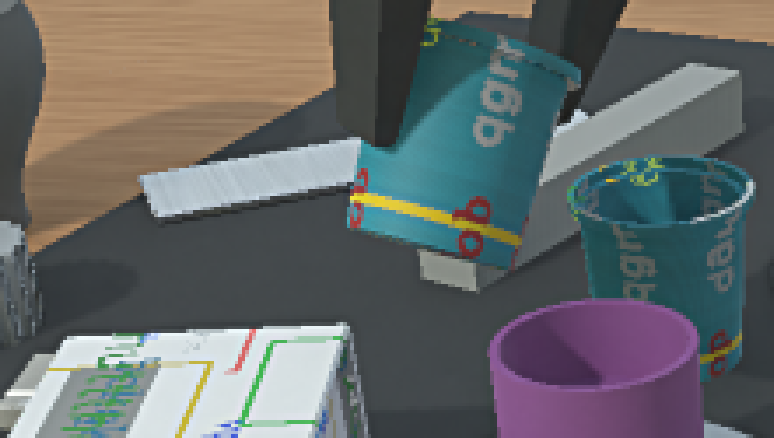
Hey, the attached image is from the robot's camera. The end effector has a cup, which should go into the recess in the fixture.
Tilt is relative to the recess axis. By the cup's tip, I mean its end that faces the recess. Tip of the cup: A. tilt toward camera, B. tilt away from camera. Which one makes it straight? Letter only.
B
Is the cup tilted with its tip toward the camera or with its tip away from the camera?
It's tilted 26° with its tip toward the camera.
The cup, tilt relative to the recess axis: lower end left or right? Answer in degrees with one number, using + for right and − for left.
-20
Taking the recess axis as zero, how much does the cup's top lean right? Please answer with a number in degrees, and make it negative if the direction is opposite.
20
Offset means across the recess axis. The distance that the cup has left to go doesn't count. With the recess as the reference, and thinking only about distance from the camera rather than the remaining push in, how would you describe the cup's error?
Further from the camera than the target
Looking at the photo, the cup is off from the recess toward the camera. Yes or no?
No
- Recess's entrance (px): (593, 343)
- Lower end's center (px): (429, 249)
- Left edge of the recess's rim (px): (498, 352)
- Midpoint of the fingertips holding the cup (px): (457, 128)
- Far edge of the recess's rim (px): (586, 303)
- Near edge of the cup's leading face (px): (440, 248)
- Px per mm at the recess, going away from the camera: 3.1
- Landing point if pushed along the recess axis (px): (435, 291)
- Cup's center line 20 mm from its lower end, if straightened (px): (411, 115)
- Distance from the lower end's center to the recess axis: 31.5 mm
